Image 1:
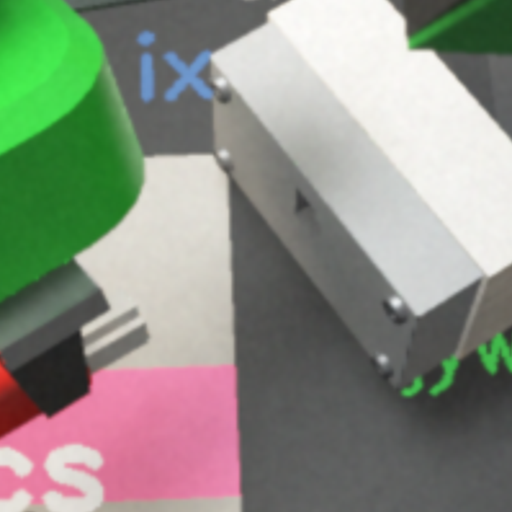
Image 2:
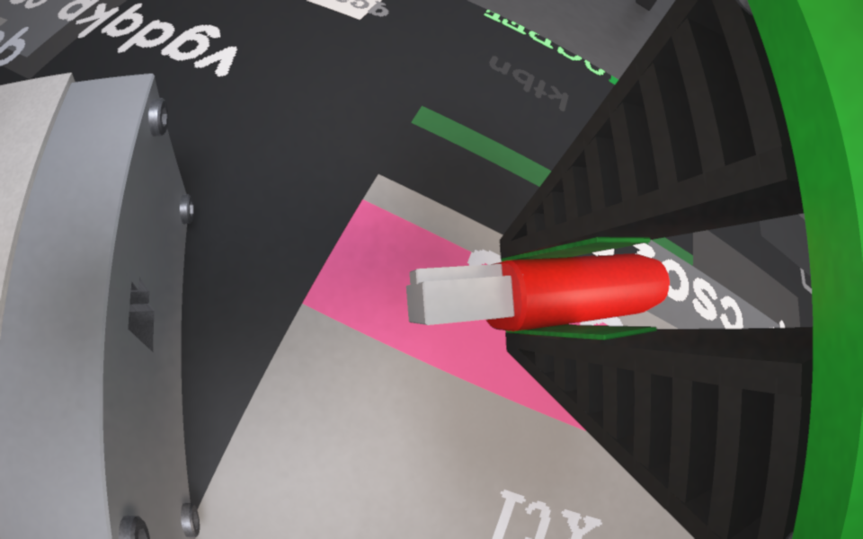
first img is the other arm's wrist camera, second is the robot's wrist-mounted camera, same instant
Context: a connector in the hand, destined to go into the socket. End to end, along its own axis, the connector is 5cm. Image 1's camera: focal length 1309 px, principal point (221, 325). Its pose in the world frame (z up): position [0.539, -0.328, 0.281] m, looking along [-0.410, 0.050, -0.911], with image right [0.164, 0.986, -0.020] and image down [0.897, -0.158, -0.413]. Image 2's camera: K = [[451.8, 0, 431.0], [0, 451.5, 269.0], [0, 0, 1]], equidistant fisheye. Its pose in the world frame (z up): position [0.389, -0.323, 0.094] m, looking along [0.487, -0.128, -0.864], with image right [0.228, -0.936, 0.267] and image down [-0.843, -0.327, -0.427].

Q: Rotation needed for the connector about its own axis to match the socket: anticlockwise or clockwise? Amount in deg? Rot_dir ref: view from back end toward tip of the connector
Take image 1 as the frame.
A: 21° clockwise
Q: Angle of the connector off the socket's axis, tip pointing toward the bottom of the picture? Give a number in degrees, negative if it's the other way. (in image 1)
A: +1
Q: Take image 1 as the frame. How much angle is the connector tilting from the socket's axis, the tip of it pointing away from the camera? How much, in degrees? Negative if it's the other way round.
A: +2
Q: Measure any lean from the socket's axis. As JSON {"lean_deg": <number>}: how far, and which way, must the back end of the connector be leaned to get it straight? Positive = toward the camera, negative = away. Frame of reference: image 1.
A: {"lean_deg": -2}
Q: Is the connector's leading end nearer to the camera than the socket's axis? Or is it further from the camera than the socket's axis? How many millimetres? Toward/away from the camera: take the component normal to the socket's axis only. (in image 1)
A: 0.0 mm
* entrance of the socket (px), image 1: (304, 212)
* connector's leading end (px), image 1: (136, 315)
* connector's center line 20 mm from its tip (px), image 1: (55, 361)
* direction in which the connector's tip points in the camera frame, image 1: [0.84, -0.49, 0.25]
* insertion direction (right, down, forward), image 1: [0.83, -0.51, 0.21]
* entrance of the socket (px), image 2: (142, 319)
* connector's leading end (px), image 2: (414, 303)
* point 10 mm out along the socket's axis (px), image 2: (202, 316)
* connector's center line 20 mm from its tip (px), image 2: (524, 294)
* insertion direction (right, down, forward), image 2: [-0.95, 0.04, -0.31]
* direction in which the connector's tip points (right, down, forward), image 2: [-0.96, 0.06, -0.28]
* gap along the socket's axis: 44.1 mm
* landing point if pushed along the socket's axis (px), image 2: (142, 318)
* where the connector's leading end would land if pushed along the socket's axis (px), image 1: (305, 213)
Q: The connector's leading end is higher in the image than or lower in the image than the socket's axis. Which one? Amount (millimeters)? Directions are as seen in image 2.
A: 0.1 mm higher
